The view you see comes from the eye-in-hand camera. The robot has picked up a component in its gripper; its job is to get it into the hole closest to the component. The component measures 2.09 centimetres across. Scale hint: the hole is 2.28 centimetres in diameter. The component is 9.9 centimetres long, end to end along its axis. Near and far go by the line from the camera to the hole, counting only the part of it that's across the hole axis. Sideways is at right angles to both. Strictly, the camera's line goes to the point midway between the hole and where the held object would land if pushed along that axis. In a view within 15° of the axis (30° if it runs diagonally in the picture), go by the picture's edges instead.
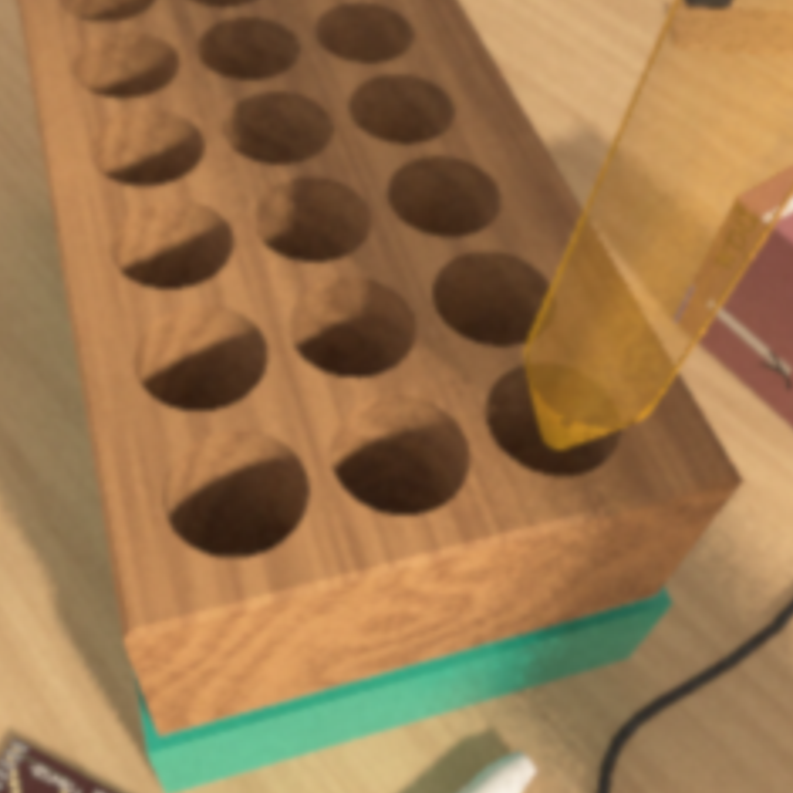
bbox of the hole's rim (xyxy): [484, 362, 620, 476]
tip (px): (557, 434)
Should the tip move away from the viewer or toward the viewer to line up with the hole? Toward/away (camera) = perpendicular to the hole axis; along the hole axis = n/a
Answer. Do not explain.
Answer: away
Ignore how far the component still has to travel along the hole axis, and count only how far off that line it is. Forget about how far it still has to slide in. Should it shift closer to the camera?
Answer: No
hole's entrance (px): (552, 417)
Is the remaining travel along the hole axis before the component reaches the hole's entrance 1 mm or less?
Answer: yes
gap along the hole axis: 0.3 mm
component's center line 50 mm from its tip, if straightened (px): (647, 219)
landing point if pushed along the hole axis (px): (557, 435)
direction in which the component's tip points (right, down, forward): [-0.12, 0.58, 0.81]
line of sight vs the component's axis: 36°
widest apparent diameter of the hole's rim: 139 px
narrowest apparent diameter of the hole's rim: 110 px
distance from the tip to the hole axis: 3.6 mm
